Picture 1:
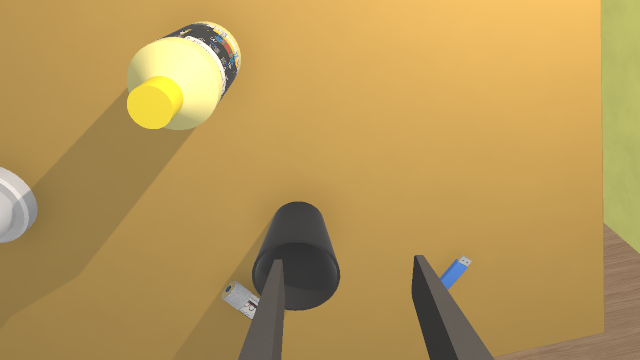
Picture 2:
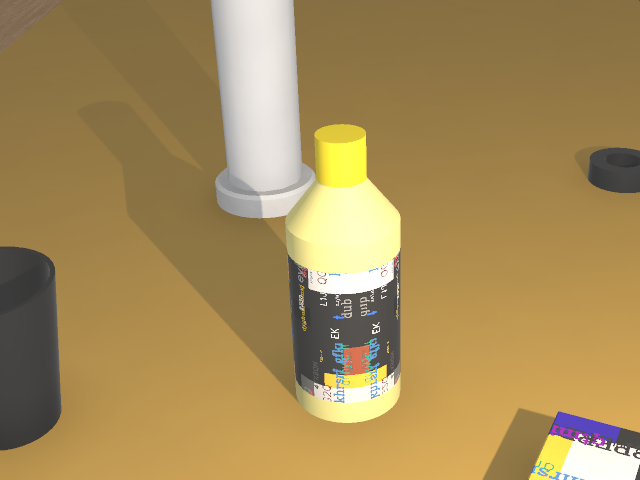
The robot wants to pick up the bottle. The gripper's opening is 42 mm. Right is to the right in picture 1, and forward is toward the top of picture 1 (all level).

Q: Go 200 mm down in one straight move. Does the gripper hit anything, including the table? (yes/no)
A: no
